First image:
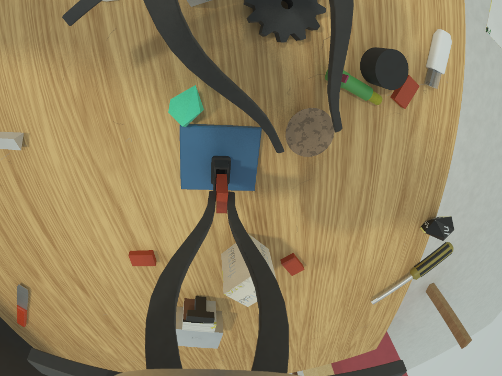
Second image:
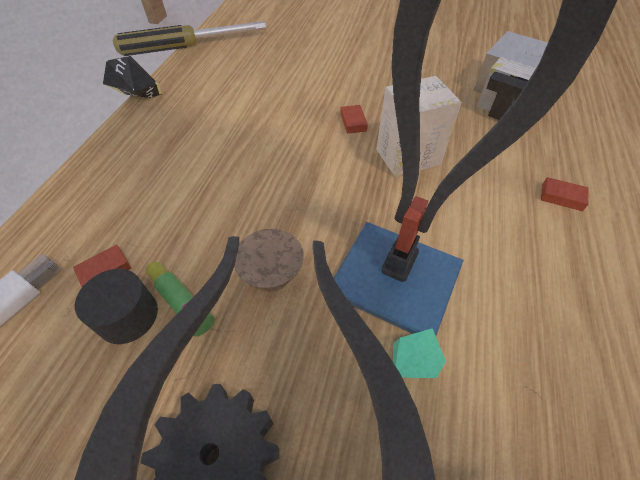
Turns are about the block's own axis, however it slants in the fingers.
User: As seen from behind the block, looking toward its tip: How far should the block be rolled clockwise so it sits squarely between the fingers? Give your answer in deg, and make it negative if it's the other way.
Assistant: 0
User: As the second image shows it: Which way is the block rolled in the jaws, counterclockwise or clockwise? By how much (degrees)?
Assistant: 0°
